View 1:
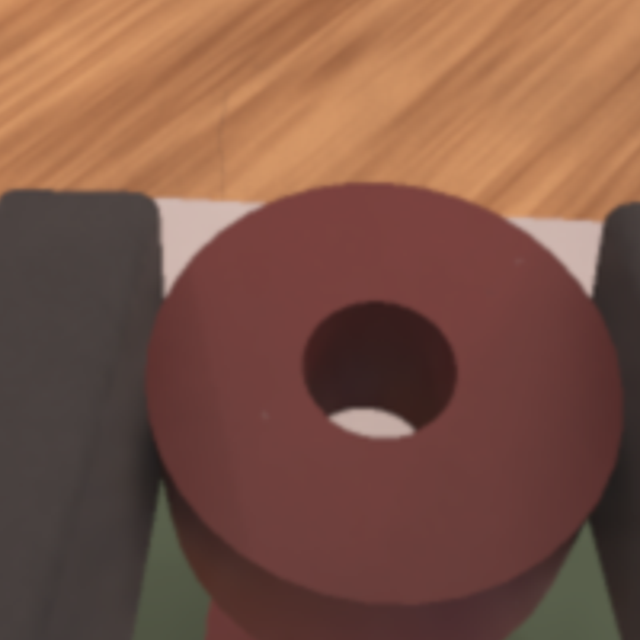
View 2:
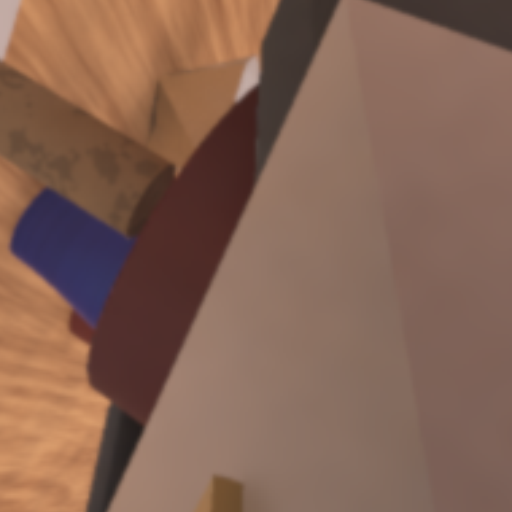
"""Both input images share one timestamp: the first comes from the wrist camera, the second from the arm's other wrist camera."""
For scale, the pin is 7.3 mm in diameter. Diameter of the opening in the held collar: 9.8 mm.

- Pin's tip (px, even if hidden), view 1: [364, 487]
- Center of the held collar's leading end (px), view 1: [366, 468]
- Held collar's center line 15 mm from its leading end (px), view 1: [378, 370]
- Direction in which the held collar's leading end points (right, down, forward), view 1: [0.06, 0.61, 0.79]
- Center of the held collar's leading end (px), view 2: [194, 231]
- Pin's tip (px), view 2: [152, 201]
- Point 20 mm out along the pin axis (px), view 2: [361, 330]
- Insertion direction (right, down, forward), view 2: [-0.83, -0.49, 0.28]
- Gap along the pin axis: 4.6 mm
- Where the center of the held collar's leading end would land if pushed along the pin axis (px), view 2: [149, 202]
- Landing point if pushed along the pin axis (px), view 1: [363, 493]
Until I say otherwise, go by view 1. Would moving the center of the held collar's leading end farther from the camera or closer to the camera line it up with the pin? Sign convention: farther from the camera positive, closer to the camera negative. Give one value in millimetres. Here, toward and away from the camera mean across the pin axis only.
0.6
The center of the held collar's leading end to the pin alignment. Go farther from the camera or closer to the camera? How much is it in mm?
Farther, 0.6 mm
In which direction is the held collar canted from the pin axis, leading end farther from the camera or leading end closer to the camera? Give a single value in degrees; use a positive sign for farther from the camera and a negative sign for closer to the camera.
0
